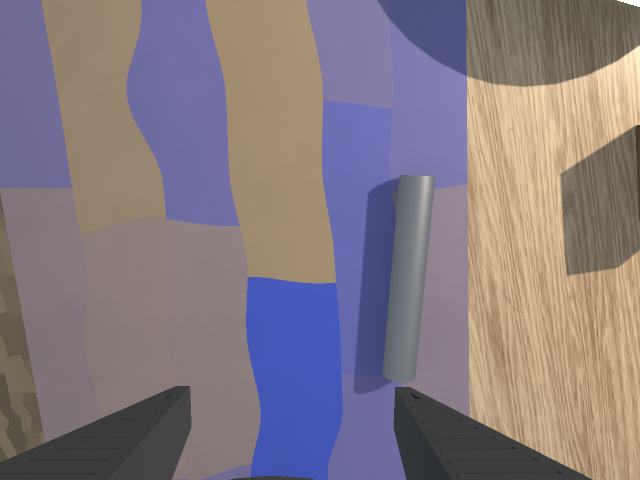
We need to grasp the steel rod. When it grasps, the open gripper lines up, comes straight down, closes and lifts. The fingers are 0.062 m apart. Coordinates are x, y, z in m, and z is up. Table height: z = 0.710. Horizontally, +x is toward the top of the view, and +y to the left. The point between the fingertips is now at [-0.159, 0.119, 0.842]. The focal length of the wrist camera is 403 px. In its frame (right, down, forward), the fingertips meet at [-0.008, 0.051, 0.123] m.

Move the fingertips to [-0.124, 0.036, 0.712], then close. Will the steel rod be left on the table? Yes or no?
No

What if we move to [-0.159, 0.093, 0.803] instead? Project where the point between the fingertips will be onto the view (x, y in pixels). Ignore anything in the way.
[360, 351]

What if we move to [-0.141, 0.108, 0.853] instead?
[329, 368]
